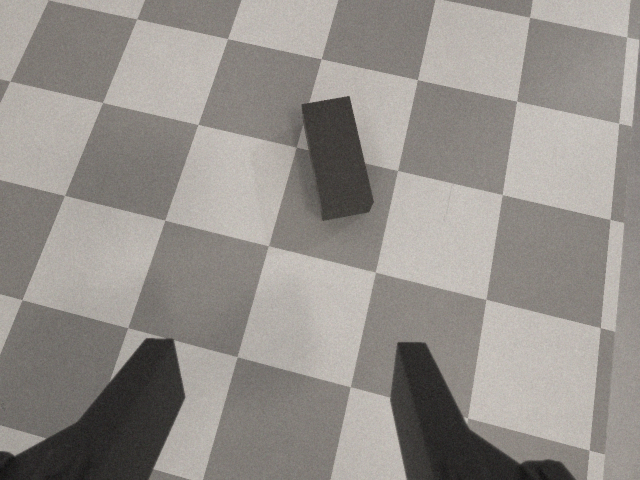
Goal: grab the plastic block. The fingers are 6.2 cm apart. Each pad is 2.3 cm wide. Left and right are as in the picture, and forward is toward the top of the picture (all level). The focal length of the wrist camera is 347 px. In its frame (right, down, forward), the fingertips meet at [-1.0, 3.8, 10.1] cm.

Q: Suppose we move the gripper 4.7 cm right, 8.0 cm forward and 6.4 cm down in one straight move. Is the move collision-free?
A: No

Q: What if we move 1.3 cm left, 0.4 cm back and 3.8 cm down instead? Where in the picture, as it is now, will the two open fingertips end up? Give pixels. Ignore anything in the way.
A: [183, 364] and [340, 367]
